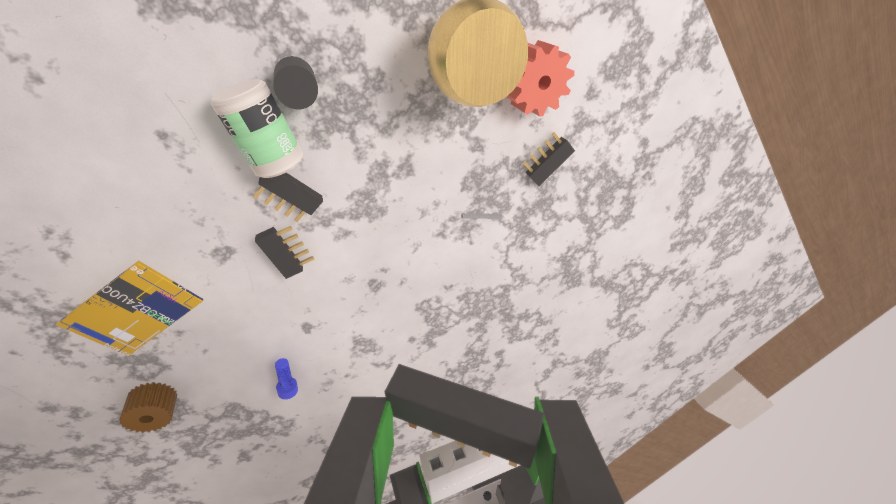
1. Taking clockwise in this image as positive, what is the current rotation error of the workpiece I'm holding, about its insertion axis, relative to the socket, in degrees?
+42°
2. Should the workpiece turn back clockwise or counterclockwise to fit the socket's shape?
counterclockwise
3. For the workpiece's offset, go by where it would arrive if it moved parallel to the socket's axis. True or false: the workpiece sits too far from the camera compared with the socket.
False
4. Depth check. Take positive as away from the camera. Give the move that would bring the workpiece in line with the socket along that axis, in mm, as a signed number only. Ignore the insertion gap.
+4.0
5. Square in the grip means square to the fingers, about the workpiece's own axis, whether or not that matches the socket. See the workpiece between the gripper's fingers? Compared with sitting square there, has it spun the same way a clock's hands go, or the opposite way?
It has spun the same way as a clock's hands, by 19°.
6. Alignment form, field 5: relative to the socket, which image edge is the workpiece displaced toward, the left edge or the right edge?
Left edge
